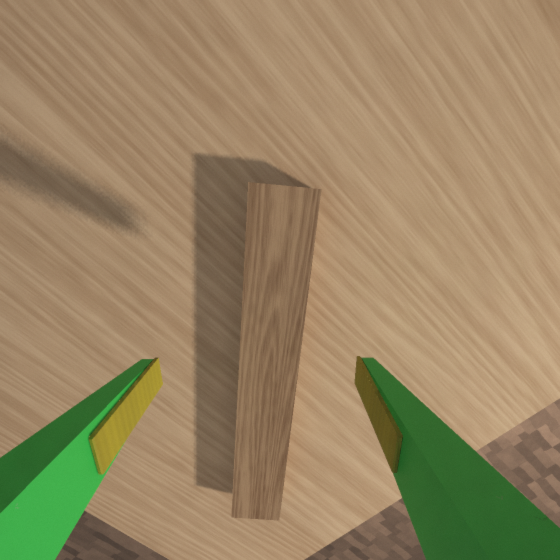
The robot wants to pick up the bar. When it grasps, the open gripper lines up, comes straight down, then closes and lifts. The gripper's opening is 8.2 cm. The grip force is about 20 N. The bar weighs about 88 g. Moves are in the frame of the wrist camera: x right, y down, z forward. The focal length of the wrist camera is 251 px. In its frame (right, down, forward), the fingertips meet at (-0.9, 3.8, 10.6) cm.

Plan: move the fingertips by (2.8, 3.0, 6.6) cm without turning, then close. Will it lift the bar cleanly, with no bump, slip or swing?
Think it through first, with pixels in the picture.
Open fingertips: (247, 379) and (366, 379)
Their height above the table: 0.5 cm
Way in: a finger hits the bar at (244, 398).
Answer: No

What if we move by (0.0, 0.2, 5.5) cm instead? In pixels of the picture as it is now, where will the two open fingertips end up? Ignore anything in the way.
(201, 343) and (329, 342)
